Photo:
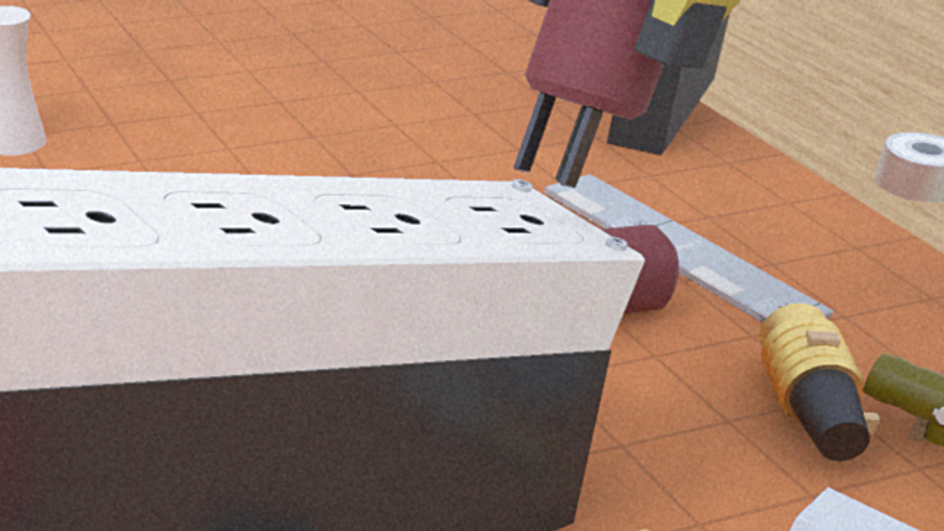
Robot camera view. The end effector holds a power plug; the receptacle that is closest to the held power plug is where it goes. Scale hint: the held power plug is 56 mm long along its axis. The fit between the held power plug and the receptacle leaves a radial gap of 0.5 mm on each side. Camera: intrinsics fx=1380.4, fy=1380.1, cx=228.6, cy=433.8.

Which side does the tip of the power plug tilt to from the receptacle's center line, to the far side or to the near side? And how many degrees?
13 deg to the near side
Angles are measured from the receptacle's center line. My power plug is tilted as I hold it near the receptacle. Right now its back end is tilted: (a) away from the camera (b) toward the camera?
a
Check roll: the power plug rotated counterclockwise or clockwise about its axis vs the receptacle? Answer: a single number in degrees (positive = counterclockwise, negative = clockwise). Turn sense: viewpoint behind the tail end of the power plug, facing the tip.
16
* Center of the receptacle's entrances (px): (514, 219)
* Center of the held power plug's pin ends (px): (553, 181)
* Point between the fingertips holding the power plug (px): (603, 29)
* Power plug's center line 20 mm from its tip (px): (582, 99)
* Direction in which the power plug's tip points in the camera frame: [-0.28, 0.92, 0.27]
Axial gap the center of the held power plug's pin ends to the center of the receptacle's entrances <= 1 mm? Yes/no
No
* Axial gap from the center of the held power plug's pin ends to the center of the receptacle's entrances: 12.0 mm
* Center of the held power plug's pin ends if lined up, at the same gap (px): (530, 173)
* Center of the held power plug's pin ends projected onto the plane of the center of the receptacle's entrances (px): (536, 227)
